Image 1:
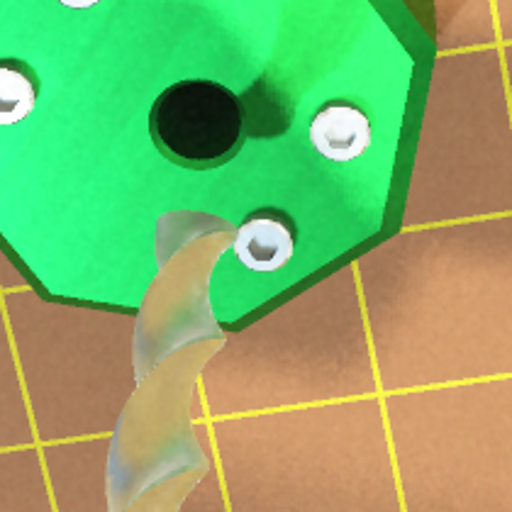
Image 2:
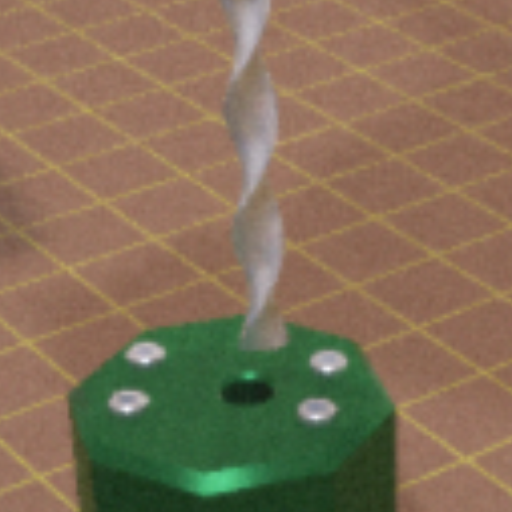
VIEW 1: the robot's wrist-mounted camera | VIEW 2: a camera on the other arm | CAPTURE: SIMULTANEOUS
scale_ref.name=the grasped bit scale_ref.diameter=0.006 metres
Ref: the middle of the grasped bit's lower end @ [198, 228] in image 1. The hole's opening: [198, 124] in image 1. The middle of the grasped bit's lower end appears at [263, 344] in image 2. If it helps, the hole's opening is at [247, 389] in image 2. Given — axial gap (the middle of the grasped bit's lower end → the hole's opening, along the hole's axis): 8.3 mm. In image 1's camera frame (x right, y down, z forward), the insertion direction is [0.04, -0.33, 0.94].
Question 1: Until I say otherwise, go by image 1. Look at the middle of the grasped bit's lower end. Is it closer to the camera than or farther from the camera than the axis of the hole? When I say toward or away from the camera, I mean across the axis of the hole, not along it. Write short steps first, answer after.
Image 1: leading end at [198, 228], hole at [198, 124]
Image 2: leading end at [263, 344], hole at [247, 389]
Let g be the gap along the axis, d the offset away from image 1's camera, and s the offset to the right in image 1
s ≈ 1.2 mm
In image 1 it looks 7.2 mm out along the axis: 0.41 g + 0.91 d - 0.01 s = 7.2
In image 2 it looks 5.1 mm out along the axis: 0.85 g - 0.52 d + 0.11 s = 5.1
Solving: g = 8.4 mm, d = 4.1 mm
Answer: Farther
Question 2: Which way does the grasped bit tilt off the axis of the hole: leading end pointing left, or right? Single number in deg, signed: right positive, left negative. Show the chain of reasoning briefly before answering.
Leading end at [198, 228]
30 mm back along its center line: [159, 458]
If it were straight, that would be at [162, 458]
The difference has a component of 3.2 px left
At about 17.09 px/mm, that's 3.2 / 17.09 = 0.2 mm
Its rear end leans asin(0.2 / 30) = 0° that way
Answer: 0
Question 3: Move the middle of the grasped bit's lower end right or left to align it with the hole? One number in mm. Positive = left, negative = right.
1.2
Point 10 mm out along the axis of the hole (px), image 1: [187, 183]
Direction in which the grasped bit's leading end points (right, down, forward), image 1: [0.04, -0.33, 0.94]
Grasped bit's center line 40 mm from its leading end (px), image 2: [245, 19]
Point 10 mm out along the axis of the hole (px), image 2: [243, 316]
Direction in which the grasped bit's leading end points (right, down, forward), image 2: [0.01, 0.84, 0.54]
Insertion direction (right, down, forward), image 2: [0.00, 0.84, 0.54]
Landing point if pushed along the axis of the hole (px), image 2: [266, 405]
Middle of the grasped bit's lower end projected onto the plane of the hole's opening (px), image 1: [206, 177]
